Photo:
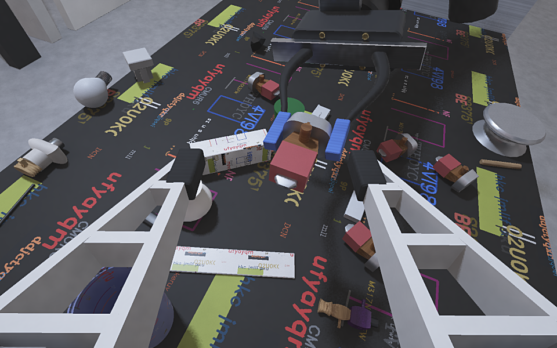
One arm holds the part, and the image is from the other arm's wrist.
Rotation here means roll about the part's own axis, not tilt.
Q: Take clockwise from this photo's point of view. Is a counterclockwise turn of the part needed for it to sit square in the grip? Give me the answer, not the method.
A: yes

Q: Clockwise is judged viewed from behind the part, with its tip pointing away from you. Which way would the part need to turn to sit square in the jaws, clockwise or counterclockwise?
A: clockwise

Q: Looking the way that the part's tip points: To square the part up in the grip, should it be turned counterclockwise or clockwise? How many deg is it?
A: 13 deg clockwise

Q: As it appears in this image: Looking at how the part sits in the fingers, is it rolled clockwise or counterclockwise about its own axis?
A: clockwise
